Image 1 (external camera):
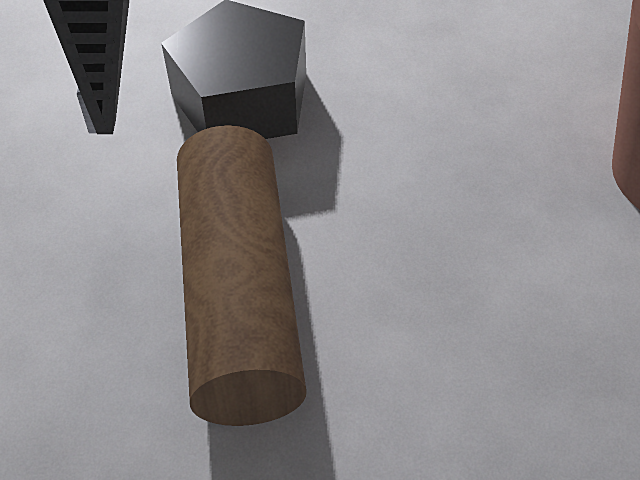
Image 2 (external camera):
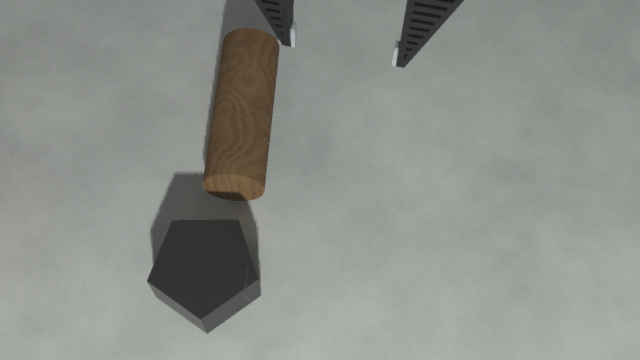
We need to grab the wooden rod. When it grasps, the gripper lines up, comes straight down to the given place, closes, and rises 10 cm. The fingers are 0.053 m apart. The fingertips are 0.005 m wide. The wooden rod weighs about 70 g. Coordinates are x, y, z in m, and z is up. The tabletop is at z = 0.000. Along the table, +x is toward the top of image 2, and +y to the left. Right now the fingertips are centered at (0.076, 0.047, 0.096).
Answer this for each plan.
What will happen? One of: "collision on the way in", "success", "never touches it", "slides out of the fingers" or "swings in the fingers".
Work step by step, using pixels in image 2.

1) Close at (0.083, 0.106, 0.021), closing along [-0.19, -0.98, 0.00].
Open fingertips: (204, 104) and (286, 118)
Their height above the table: 0.021 m
Way in: clear.
The fingers overlap it by 0.017 m from their tips.
Width at the pads: 0.037 m
Once gripped, the pads press on it about 10° from head-on.
Weight: about 70 g
Center of mass: (242, 113), 0.001 m horizontally from the middle of where it's gripped
The pads can hold that.
Answer: success
